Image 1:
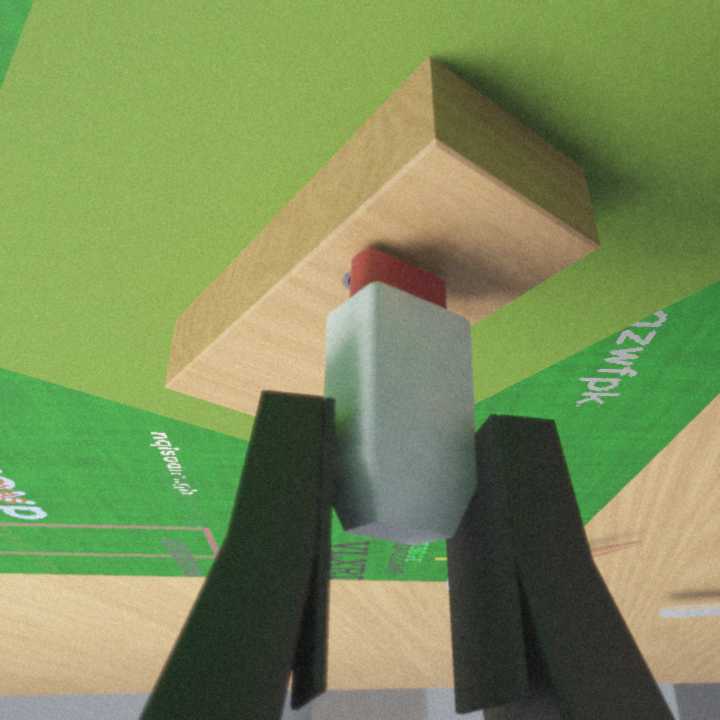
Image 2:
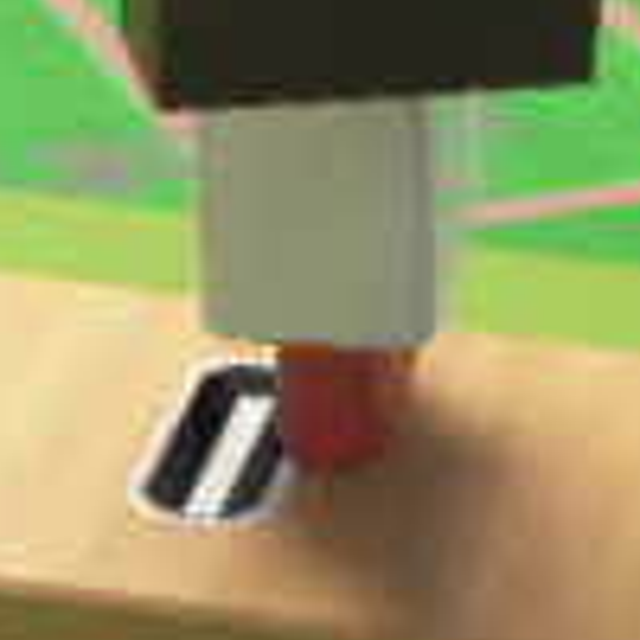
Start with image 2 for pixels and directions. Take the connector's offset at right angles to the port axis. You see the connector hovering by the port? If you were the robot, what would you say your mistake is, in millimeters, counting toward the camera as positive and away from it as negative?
-2.4 mm

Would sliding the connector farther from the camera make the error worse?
Yes

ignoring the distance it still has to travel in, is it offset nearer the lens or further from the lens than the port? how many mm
further from the lens, 2.4 mm

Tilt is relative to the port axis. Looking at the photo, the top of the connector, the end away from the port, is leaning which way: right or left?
left

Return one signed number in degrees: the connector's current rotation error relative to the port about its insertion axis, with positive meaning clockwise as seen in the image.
-2

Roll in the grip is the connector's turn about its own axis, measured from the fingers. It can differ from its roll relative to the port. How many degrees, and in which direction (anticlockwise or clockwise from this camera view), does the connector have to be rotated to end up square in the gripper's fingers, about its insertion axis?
24°, anticlockwise

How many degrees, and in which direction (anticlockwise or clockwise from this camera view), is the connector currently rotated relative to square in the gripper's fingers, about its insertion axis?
24°, clockwise

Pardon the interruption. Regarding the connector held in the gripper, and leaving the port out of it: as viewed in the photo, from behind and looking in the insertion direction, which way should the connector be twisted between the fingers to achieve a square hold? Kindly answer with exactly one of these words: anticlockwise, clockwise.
anticlockwise

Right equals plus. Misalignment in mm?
5.6 mm

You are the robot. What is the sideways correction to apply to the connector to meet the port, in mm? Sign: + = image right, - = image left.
-5.6 mm

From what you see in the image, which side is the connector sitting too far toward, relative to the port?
The right
